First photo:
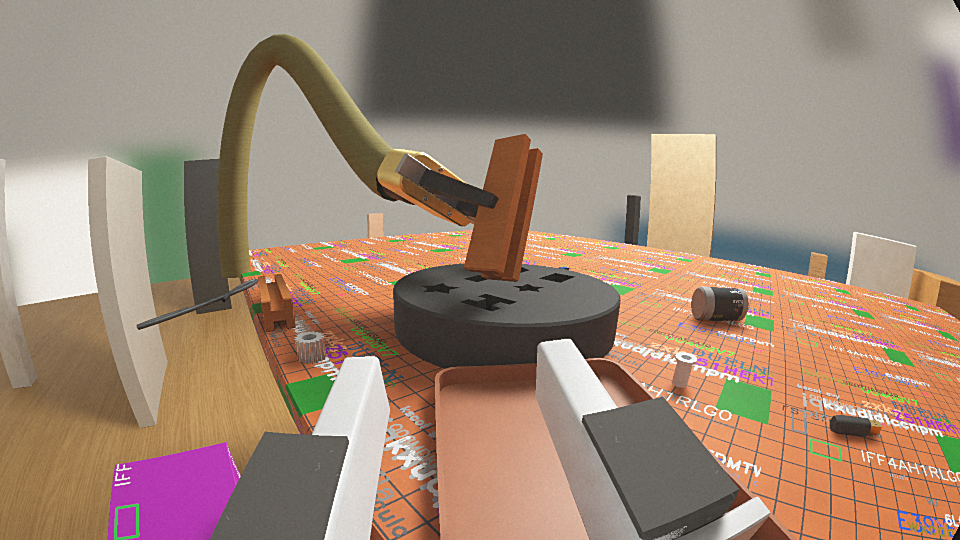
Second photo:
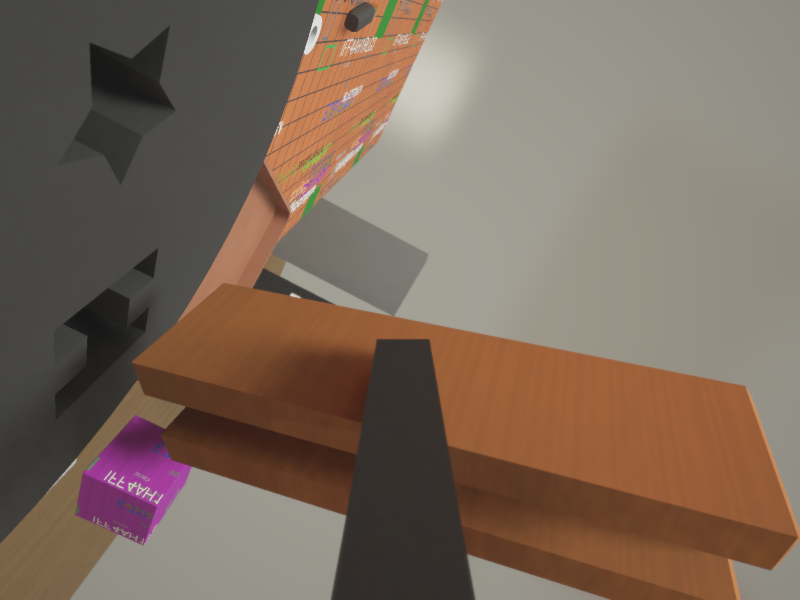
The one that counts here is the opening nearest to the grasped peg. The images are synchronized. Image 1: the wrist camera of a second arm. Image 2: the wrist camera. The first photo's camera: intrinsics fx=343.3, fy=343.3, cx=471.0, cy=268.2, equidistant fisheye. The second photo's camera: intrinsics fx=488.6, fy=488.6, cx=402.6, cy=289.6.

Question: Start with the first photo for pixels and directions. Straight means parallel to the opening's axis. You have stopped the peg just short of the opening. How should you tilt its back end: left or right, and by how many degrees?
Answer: Left, 11°
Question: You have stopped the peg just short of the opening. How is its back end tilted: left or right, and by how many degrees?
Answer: Right, 11°
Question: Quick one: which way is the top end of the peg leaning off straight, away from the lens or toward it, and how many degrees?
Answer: Away from the lens, 24°
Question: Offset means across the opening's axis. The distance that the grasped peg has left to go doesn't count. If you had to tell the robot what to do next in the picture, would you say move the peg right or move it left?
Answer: I'd say move it left.
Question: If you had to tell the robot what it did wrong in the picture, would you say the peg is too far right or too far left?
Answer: I'd say it's too far right.
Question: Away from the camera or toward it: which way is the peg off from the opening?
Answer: toward
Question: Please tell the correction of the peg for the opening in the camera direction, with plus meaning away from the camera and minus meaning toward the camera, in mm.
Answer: +0.9 mm
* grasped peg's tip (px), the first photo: (491, 275)
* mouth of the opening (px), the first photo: (488, 301)
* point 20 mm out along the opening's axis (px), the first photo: (489, 276)
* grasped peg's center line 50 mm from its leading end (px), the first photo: (504, 213)
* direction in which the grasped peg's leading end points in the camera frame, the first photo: [-0.23, 0.95, -0.19]
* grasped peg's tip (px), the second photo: (194, 367)
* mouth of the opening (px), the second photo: (108, 331)
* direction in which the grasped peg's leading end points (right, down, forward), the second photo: [-0.95, -0.17, 0.26]
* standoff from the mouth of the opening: 20.7 mm
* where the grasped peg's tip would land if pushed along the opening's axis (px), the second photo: (112, 328)
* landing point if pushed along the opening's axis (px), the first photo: (490, 302)
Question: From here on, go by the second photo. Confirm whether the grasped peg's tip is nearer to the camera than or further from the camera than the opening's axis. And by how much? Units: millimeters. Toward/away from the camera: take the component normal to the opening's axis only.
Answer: further, 0.8 mm
